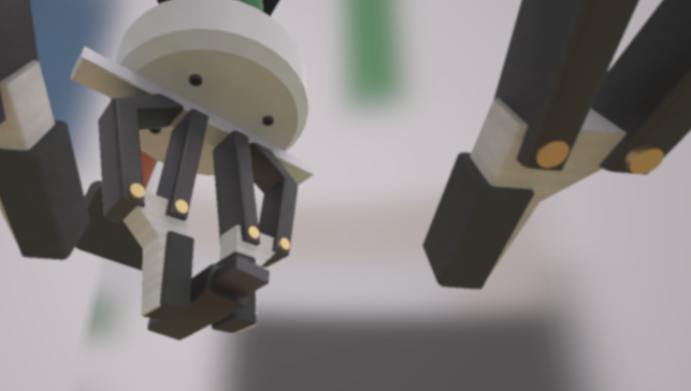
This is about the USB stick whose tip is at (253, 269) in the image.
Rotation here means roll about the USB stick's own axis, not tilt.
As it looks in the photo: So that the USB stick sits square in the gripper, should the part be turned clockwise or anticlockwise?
Anticlockwise
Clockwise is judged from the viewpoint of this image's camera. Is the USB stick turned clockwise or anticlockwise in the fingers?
Clockwise
